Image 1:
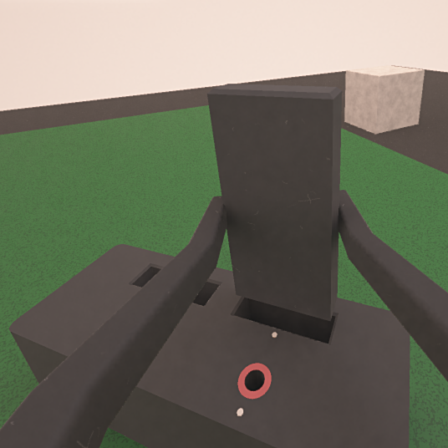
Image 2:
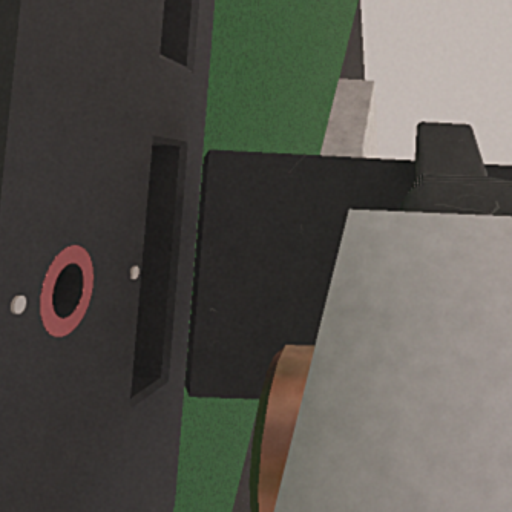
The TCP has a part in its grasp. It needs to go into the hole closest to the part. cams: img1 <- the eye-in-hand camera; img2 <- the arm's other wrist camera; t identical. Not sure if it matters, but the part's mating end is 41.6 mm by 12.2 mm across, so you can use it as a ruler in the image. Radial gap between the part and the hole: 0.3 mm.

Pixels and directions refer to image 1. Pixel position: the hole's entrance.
(284,314)

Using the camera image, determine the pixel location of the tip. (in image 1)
(286,298)

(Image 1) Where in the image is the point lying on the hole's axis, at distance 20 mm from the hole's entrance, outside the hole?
(281,278)

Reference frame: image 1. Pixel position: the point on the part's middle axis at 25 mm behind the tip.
(283,251)

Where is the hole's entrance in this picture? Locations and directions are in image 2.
(161,264)

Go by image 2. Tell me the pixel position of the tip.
(203,266)

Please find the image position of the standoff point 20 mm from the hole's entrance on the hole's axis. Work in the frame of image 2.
(277,269)

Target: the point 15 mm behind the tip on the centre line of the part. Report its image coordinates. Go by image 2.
(288,270)

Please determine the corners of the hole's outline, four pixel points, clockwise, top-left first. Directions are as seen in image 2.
(155,141), (185,146), (166,377), (133,401)

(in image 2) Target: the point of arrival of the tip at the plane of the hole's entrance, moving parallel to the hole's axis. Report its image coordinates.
(167,265)

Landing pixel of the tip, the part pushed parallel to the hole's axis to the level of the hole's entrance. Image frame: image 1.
(287,309)

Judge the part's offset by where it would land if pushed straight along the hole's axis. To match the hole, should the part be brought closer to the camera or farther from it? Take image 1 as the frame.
Closer

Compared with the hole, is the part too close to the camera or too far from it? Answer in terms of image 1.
Too far

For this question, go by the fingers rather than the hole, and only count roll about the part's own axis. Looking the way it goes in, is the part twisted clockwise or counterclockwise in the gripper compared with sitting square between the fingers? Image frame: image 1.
It's twisted clockwise in the gripper.

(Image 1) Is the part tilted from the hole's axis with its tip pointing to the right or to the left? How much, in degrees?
0.1° left

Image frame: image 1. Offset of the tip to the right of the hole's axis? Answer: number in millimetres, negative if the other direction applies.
1

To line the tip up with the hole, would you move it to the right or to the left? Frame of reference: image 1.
Left
